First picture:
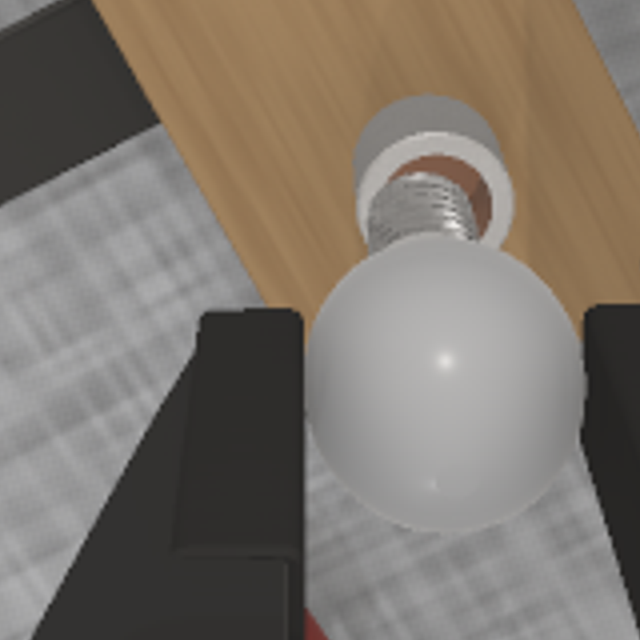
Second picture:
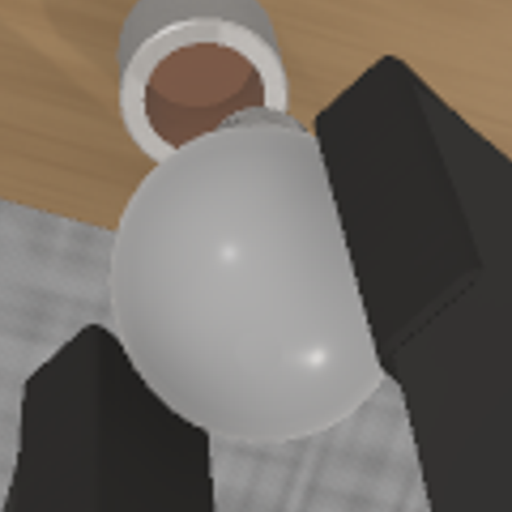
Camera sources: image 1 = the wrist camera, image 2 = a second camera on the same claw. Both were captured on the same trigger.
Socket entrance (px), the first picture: [435, 208]
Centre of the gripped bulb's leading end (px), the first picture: [419, 217]
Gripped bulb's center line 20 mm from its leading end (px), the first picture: [435, 331]
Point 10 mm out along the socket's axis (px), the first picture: [443, 245]
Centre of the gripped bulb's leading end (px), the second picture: [261, 159]
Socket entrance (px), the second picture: [204, 99]
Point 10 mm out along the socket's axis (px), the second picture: [211, 141]
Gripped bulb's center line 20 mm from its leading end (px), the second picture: [260, 242]
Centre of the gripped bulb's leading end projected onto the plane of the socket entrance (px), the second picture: [250, 107]
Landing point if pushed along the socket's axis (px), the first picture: [411, 173]
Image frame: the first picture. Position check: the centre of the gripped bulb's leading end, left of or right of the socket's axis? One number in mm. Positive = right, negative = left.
-2.0
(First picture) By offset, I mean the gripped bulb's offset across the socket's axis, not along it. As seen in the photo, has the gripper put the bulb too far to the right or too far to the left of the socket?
It has put it too far to the left.
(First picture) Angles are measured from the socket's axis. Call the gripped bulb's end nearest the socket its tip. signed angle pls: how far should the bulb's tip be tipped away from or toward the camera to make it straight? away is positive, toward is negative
+8°
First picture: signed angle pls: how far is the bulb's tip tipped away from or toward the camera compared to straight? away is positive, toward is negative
-8°
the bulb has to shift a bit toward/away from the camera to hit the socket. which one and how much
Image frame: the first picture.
away, 4.8 mm
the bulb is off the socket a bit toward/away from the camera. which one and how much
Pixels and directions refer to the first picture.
toward, 4.8 mm
